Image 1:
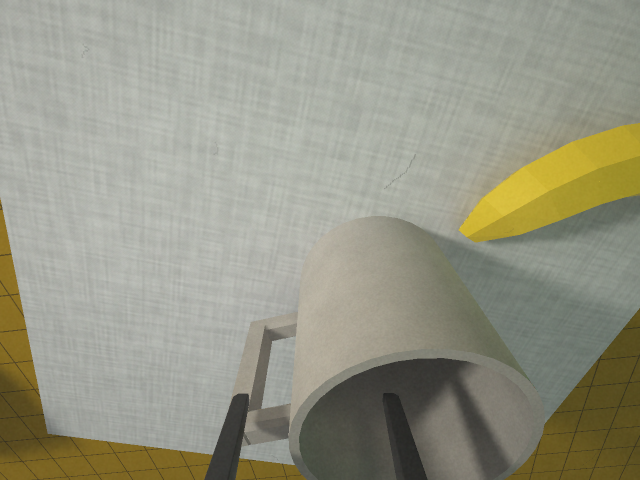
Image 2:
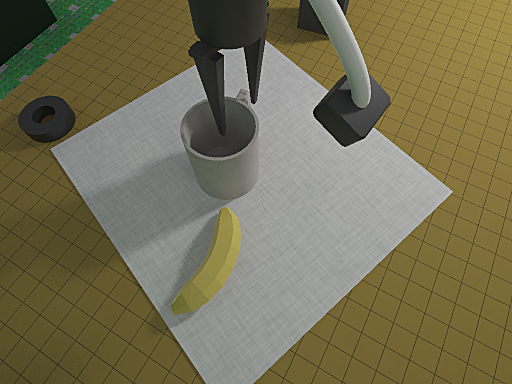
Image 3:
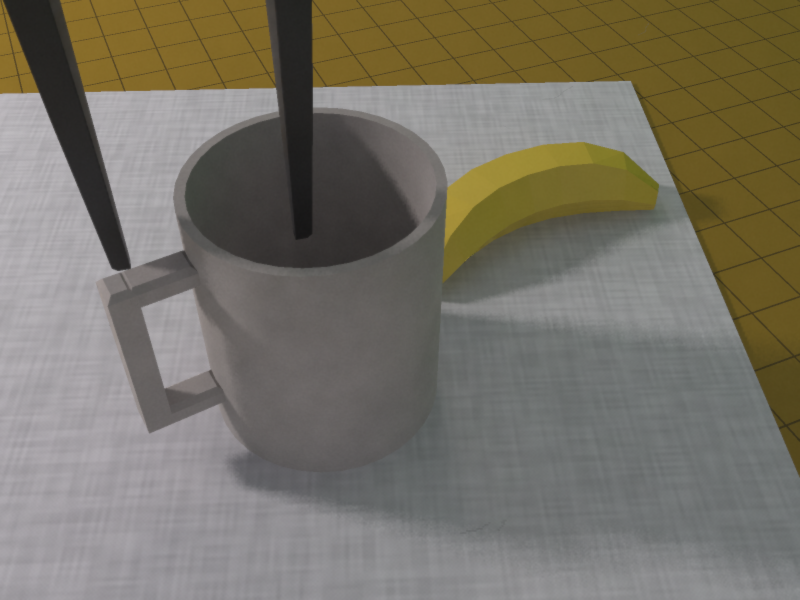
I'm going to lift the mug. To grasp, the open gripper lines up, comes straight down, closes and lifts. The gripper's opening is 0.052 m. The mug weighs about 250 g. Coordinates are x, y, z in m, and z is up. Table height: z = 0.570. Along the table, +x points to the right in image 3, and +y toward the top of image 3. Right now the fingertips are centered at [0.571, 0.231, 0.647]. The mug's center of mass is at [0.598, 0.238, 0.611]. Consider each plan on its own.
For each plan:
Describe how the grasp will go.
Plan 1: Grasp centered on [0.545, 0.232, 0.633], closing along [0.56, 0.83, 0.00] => A finger hits the mug on the way in.
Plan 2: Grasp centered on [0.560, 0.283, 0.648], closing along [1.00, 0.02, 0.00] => A finger hits the mug on the way in.
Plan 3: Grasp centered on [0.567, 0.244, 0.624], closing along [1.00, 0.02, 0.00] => It's held firmly, and lifts cleanly.
